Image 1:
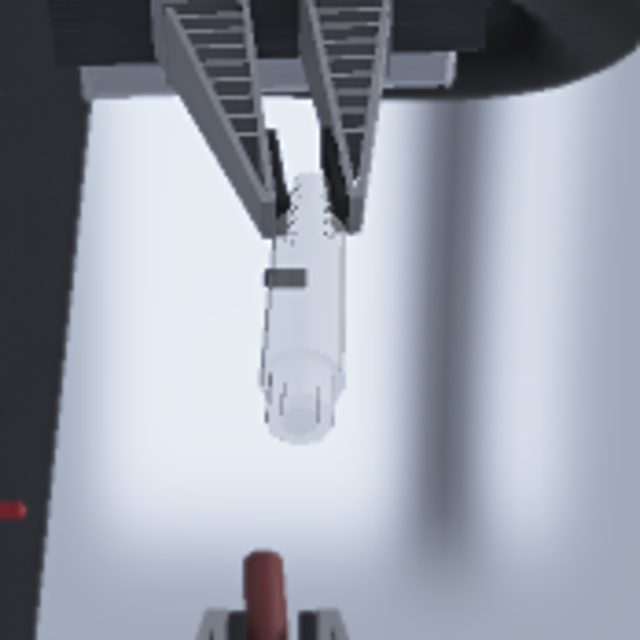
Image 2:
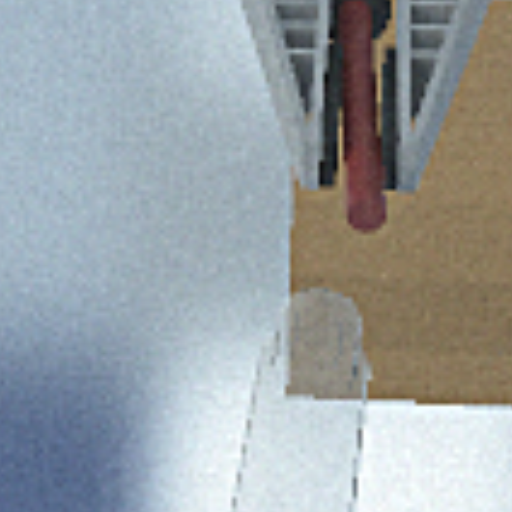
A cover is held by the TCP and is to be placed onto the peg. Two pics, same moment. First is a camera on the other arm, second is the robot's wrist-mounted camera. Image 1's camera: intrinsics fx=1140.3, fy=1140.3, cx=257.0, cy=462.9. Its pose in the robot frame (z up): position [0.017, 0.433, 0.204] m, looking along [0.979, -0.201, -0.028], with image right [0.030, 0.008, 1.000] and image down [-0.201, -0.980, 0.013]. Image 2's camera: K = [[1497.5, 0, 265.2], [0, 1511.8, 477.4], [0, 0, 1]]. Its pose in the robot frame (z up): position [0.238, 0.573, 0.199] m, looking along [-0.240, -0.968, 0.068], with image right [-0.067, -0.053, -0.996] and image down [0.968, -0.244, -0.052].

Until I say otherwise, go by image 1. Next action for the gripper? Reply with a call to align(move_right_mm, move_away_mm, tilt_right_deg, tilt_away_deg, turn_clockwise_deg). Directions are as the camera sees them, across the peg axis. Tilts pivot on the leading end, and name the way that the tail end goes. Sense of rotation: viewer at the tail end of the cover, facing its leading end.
align(-6.5, 1.7, -6, -1, 0)
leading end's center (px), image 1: [299, 421]
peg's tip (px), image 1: [262, 563]
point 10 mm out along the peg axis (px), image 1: [259, 507]
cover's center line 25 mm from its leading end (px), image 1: [304, 317]
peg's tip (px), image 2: [366, 215]
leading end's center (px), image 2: [320, 320]
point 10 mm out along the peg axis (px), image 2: [369, 261]
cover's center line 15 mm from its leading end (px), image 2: [308, 405]
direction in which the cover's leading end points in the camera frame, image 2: [0.12, -0.69, 0.71]
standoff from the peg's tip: 2.5 cm
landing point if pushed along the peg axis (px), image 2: [317, 201]
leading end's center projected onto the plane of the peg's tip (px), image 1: [313, 550]

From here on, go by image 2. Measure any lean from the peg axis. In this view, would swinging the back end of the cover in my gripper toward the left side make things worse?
Yes

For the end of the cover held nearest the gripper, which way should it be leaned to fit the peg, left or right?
right
